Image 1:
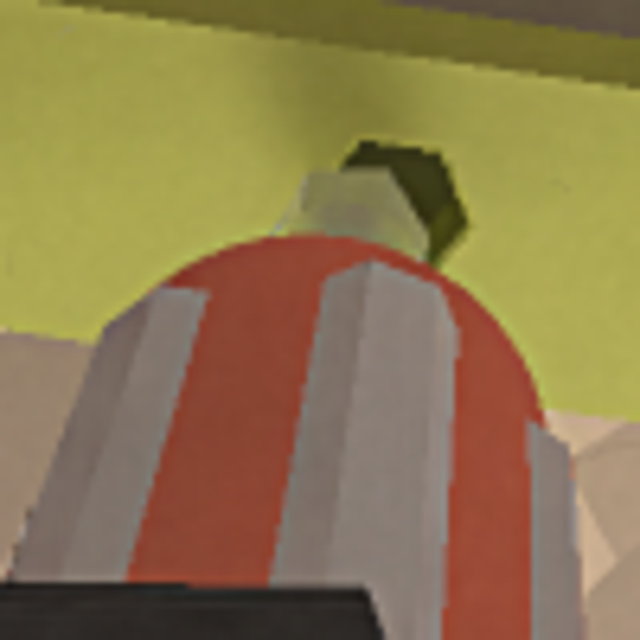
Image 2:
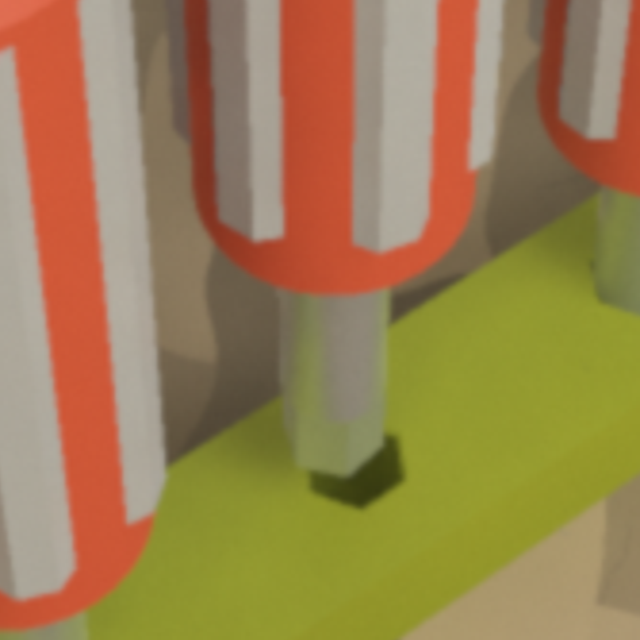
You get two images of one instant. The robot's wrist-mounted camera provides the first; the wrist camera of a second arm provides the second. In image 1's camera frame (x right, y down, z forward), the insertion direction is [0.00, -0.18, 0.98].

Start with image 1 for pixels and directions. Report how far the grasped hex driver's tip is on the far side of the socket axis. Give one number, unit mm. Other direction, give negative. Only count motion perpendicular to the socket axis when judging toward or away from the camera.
-0.2
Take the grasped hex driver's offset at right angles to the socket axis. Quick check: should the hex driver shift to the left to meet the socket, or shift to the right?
It should shift to the right.
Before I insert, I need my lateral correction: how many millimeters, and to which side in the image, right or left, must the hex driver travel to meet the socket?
2.3 mm, right
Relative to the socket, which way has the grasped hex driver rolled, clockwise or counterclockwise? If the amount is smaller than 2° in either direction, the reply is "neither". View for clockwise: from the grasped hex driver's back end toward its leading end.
counterclockwise
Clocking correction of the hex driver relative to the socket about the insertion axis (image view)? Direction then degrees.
CW 8 deg
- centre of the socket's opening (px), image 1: (390, 212)
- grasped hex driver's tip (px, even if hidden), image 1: (350, 232)
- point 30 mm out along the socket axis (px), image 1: (370, 367)
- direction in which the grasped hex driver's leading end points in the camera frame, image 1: [0.00, -0.18, 0.98]
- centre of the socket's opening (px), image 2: (353, 461)
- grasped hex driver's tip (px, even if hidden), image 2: (333, 438)
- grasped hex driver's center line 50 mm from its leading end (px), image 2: (334, 101)
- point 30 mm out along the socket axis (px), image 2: (356, 277)
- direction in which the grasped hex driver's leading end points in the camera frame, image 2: [-0.04, 0.62, 0.79]
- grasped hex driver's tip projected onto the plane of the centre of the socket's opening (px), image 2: (333, 473)
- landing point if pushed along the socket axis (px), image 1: (354, 204)
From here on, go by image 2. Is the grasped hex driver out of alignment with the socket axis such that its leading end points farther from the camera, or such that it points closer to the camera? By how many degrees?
0°
